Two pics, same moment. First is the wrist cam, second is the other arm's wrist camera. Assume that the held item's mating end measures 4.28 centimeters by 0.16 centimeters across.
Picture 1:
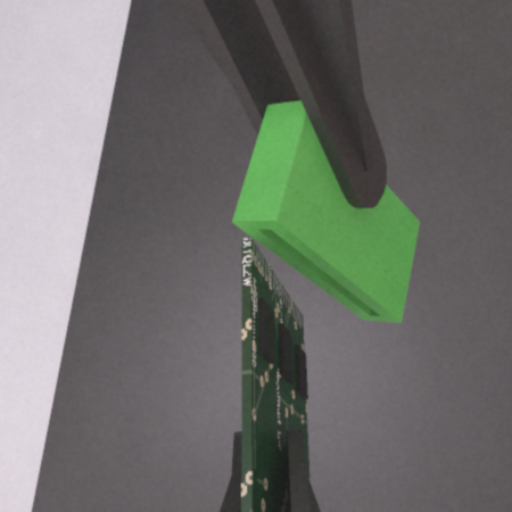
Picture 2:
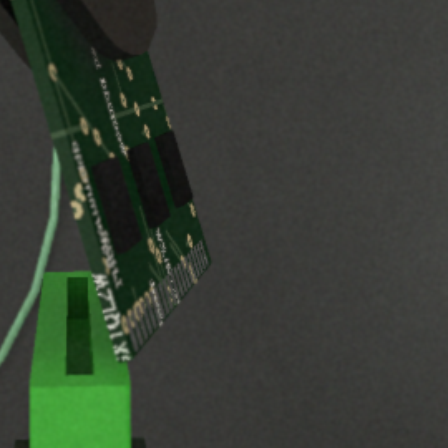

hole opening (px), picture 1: (326, 277)
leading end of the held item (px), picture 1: (276, 281)
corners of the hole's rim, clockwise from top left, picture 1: (257, 229), (270, 229), (381, 316), (369, 315)
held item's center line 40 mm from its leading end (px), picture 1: (281, 495)
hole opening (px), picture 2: (78, 317)
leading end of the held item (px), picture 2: (173, 305)
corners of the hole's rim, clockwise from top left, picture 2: (67, 277), (87, 276), (94, 374), (65, 375)
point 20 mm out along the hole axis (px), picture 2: (77, 151)
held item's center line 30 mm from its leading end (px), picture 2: (101, 68)
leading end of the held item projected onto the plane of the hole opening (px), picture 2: (173, 316)
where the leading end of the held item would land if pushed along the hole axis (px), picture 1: (277, 275)
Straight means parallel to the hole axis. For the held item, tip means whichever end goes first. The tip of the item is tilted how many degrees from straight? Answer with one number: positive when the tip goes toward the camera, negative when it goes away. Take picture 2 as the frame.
+3°
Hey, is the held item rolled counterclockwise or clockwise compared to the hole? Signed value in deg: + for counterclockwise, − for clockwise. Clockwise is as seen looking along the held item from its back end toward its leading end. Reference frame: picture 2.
-19
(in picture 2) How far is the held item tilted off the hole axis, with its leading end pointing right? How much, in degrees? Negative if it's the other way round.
16
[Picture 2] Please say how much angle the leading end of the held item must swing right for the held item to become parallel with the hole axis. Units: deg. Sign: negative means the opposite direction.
-16
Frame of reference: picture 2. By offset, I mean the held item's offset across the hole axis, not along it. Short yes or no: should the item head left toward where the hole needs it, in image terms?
Yes
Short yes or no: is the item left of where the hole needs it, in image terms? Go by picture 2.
No
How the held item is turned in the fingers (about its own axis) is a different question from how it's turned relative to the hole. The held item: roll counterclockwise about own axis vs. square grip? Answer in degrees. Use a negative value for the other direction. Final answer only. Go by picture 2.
15
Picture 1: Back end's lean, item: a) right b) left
a
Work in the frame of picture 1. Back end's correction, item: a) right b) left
b
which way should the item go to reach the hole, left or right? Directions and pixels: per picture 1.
right
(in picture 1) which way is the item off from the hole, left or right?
left
